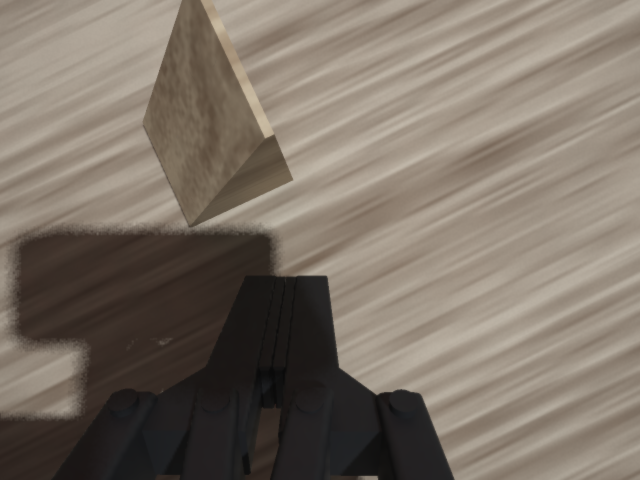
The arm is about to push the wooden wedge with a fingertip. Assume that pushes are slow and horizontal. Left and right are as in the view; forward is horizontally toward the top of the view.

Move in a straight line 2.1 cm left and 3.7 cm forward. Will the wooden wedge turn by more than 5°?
Yes.

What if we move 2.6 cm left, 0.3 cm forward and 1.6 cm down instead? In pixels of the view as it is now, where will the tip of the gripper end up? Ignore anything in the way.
(206, 278)

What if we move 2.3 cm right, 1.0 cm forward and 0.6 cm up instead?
(375, 256)

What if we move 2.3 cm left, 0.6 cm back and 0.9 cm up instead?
(188, 320)
